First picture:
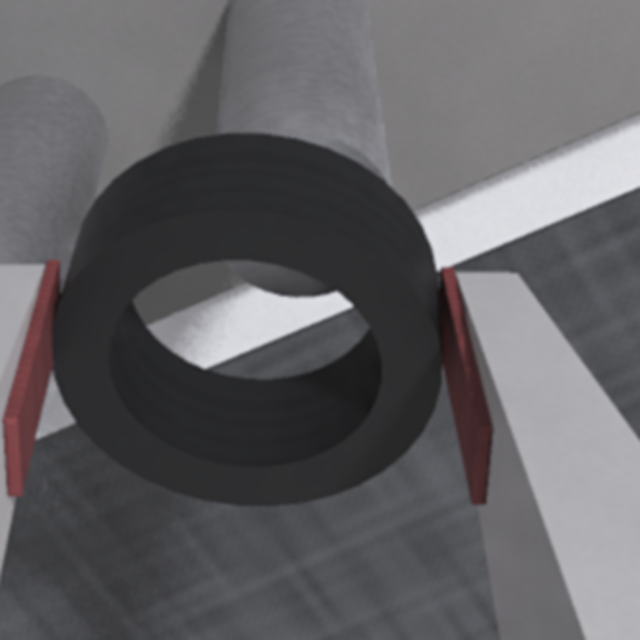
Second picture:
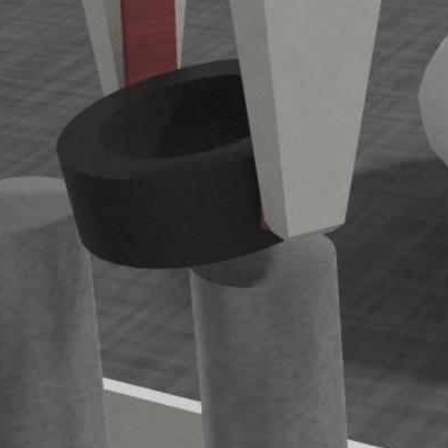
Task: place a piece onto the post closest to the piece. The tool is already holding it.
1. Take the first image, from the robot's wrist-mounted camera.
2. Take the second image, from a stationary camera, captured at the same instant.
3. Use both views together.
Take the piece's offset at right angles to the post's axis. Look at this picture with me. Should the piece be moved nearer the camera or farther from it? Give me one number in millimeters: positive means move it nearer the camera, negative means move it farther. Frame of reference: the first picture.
+4.1 mm
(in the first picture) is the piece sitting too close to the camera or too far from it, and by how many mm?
too far from the camera, 4.1 mm
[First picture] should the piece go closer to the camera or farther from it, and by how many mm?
closer to the camera, 4.1 mm
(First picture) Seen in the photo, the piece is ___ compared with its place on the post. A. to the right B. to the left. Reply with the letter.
B
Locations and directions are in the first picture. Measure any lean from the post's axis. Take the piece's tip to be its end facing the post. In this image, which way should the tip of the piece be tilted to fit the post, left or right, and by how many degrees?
Left, 3 degrees
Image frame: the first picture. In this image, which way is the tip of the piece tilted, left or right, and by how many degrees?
Right, 3 degrees
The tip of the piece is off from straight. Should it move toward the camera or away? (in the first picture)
away
